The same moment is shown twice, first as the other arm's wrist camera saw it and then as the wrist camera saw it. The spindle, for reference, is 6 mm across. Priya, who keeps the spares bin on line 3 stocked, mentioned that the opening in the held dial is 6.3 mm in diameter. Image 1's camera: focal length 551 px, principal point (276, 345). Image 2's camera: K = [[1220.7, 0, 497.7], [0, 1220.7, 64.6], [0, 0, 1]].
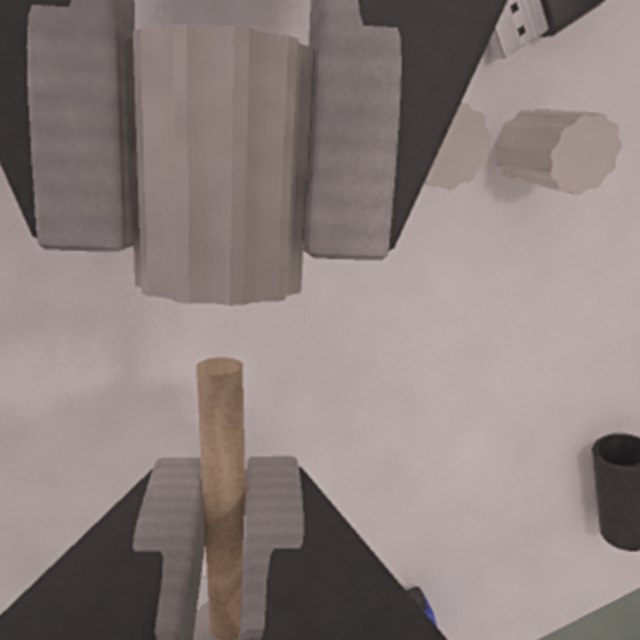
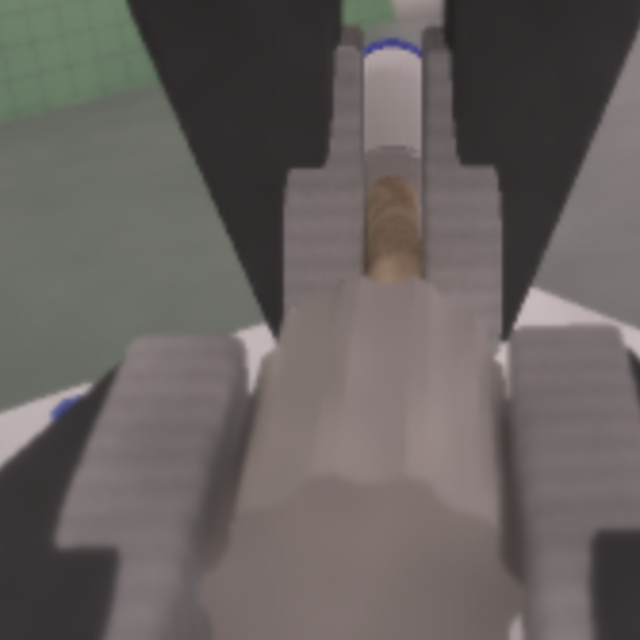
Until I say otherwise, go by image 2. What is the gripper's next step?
Tilt the held dial's rear end 2° right, pivoting on its leading end. Move the held dial 0.9 mm right and 6.8 mm away from the camera. Then slide it straight on.

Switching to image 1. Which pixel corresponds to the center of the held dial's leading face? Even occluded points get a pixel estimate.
(219, 286)

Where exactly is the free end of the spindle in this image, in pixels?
(219, 365)

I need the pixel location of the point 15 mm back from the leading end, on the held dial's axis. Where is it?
(221, 140)

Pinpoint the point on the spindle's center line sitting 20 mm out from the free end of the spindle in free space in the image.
(213, 206)

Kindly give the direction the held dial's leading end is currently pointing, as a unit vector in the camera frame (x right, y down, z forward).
[-0.04, 0.95, 0.31]

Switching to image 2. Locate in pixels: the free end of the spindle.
(393, 384)

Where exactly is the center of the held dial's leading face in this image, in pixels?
(382, 385)

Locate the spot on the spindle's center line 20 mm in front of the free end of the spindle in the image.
(395, 532)

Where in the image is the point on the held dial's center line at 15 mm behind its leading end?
(371, 514)

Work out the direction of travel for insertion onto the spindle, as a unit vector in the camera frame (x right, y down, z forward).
[-0.09, -0.26, 0.96]

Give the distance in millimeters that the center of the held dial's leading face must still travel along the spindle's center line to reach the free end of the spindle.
12.1 mm

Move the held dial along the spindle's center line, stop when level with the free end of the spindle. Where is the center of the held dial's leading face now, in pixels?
(383, 311)

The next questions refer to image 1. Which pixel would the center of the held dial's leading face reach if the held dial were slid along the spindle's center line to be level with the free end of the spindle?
(223, 386)

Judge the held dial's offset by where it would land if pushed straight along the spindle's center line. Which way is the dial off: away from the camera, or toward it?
toward

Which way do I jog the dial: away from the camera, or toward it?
away
